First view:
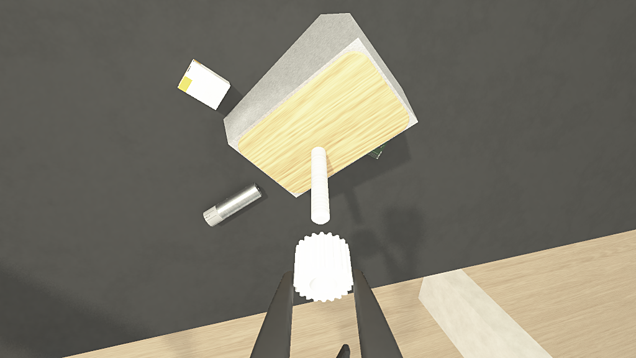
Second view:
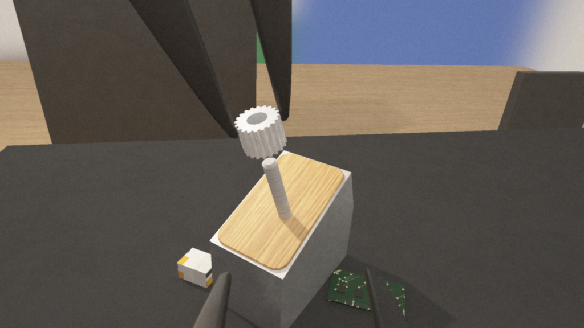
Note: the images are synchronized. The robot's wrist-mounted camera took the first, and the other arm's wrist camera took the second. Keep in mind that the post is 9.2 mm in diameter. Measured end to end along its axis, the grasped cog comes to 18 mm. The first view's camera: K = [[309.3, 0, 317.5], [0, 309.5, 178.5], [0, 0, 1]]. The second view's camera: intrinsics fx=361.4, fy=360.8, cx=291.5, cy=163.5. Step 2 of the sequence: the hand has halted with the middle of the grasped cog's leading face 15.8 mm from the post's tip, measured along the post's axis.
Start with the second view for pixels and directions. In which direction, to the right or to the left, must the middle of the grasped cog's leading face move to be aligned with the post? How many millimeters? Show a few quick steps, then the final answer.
Leading end at (265, 145), post at (269, 161)
Gap along the axis ≈ 15.8 mm
Pushed straight on, it lands at (271, 164)
Its miss has a component of 1.0 px to the right
Scale that way ≈ 1.68 px/mm
Offset = 1.0 / 1.68 = 0.6 mm
Answer: 0.6 mm left
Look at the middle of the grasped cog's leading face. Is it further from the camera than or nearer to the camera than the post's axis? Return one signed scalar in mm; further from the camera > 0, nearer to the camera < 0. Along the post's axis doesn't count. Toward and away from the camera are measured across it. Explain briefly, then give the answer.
The second view: leading end at (265, 145), post at (269, 161)
The first view: leading end at (322, 250), post at (320, 220)
Let g be the gap along the axis, d the offset away from the second view's camera, and s the offset to the right in the second view
s ≈ 0.6 mm
In the second view it looks 9.4 mm out along the axis: 0.72 g + 0.69 d = 9.4
In the first view it looks 14.0 mm out along the axis: 0.76 g - 0.64 d + 0.06 s = 14.0
Solving: g = 15.9 mm, d = -3.0 mm
Answer: -3.0
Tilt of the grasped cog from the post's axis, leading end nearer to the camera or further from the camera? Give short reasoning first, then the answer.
Leading end at (265, 145)
10 mm back along its center line: (260, 130)
If it were straight, that would be at (261, 131)
The difference has a component of 1.2 px further from the camera
At about 1.16 px/mm, that's 1.2 / 1.16 = 1.0 mm
Its back end leans asin(1.0 / 10) = 6° that way, so its leading end points nearer to the camera
Answer: Nearer
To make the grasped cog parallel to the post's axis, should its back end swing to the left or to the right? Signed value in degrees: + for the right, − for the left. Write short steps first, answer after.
Leading end at (265, 145)
10 mm back along its center line: (260, 130)
If it were straight, that would be at (261, 131)
The difference has a component of 0.2 px to the left
At about 1.84 px/mm, that's 0.2 / 1.84 = 0.1 mm
Its back end leans asin(0.1 / 10) = 1° that way, so its leading end points to the right
Answer: 1
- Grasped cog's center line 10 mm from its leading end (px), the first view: (322, 268)
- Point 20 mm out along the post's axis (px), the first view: (321, 254)
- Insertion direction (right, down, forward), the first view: [-0.02, -0.67, 0.74]
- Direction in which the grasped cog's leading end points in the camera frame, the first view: [-0.01, -0.59, 0.81]
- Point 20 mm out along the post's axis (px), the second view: (261, 136)
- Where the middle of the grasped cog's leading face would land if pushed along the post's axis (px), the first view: (321, 224)
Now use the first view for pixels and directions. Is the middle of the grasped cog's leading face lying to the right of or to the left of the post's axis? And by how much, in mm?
0.3 mm right
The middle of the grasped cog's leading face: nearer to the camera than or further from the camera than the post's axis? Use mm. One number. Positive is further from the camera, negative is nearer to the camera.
3.0
